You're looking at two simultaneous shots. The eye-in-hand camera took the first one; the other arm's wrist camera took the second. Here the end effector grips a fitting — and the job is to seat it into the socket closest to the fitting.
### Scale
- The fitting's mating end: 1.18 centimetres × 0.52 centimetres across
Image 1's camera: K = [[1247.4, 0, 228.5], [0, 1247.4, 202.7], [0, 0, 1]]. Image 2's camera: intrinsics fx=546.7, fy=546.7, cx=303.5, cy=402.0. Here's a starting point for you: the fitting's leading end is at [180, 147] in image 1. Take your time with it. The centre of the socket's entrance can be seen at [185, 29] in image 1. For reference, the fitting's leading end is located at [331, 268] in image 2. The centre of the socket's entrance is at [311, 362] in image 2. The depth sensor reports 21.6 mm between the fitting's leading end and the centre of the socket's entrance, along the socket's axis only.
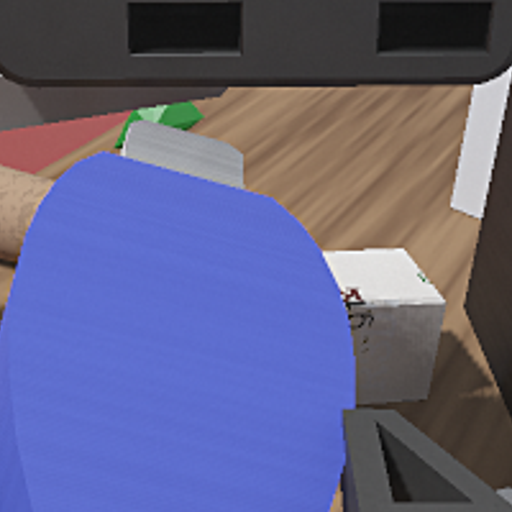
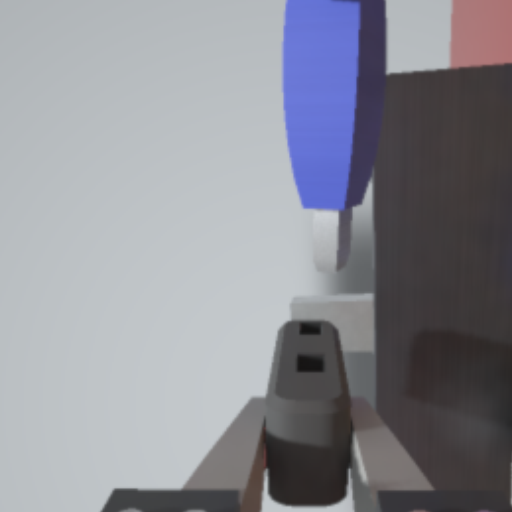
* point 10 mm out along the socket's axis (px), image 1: [183, 63]
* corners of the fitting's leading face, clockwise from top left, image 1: [144, 119], [227, 142], [216, 174], [133, 151]
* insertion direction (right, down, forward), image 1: [-0.01, -0.49, 0.87]
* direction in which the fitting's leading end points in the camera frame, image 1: [0.00, -0.51, 0.86]
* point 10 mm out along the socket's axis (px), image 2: [311, 320]
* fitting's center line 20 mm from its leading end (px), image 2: [335, 169]
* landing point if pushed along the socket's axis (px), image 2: [329, 362]
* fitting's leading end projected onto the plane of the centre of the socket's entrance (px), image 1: [185, 64]
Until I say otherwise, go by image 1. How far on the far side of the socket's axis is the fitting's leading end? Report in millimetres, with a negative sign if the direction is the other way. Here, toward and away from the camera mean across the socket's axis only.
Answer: +4.4
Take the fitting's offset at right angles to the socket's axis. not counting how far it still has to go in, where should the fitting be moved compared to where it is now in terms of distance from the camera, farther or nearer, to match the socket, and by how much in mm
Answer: nearer, 4.4 mm
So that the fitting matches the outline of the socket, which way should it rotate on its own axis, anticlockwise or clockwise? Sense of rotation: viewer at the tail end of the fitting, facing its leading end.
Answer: anticlockwise
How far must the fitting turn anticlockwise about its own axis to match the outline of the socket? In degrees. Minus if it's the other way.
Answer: +18
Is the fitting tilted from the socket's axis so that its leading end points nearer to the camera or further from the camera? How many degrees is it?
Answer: 1° nearer
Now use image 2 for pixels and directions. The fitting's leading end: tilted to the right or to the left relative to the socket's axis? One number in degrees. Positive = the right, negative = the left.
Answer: -1
